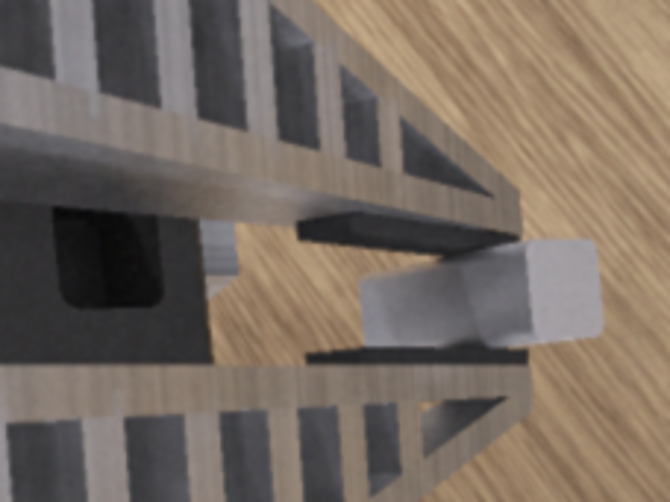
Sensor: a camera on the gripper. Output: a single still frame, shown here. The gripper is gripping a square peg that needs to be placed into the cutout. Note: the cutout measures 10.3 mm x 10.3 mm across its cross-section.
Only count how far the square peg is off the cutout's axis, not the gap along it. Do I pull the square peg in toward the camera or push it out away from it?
Pull it in toward the camera, 30.4 mm.

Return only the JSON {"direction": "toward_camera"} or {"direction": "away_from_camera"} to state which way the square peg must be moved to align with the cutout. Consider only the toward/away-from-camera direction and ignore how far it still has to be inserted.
{"direction": "toward_camera"}

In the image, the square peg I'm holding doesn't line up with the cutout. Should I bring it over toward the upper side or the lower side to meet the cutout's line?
upper

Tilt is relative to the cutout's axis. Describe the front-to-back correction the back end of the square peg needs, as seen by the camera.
Leaning away from the camera

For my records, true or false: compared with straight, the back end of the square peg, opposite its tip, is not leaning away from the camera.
True
